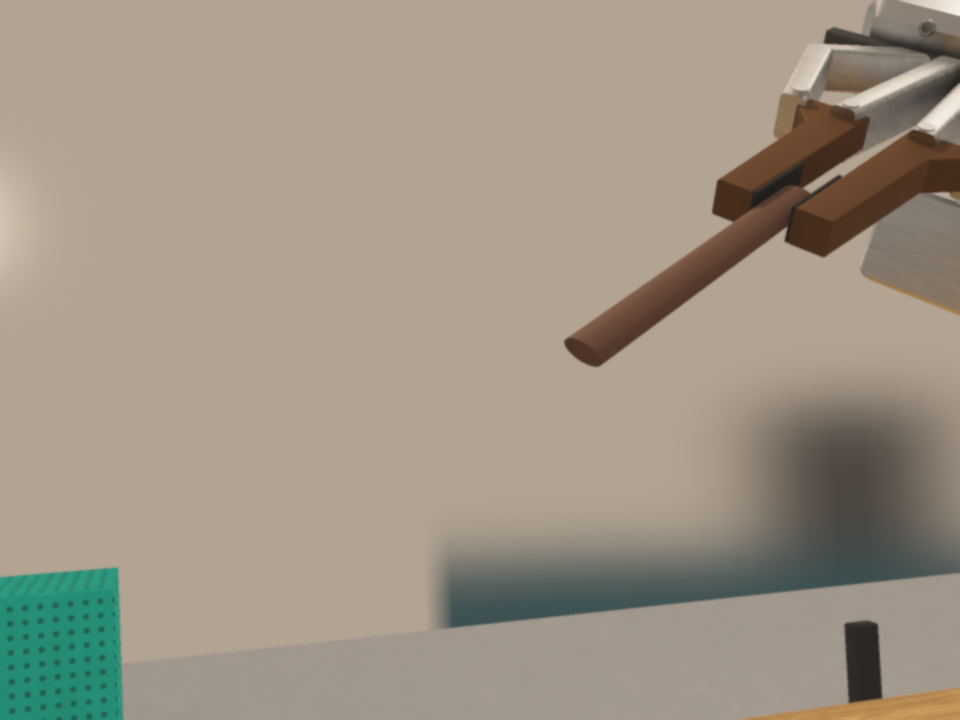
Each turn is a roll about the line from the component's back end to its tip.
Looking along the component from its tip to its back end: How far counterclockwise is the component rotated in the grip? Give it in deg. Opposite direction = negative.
-5
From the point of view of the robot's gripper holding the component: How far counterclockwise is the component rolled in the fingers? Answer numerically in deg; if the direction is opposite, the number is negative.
5
